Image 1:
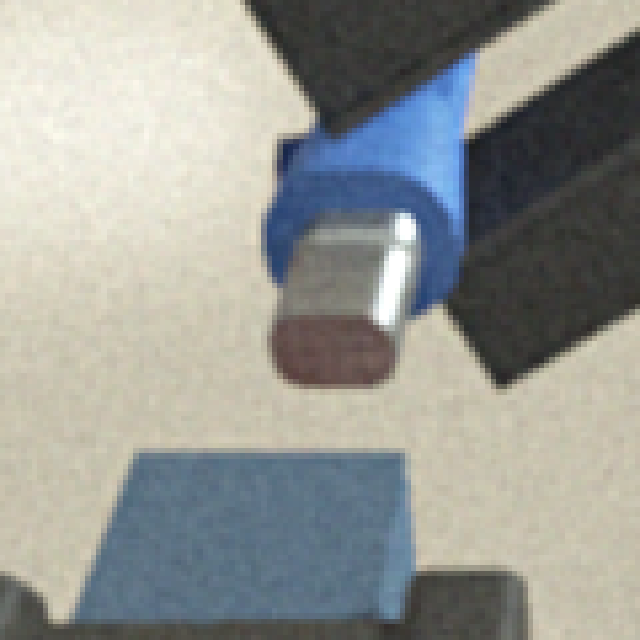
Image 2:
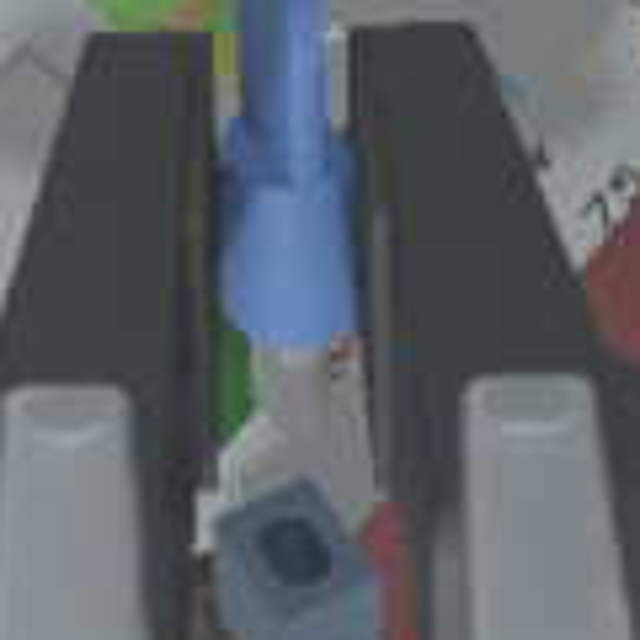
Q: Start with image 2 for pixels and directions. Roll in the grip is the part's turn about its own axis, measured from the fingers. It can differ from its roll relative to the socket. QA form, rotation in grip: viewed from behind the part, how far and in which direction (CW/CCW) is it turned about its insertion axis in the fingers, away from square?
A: 27.7° CCW

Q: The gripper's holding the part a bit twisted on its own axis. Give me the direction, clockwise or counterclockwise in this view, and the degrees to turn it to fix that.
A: Clockwise, 27.7°

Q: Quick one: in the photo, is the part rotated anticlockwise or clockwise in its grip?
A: It's rotated anticlockwise in its grip.
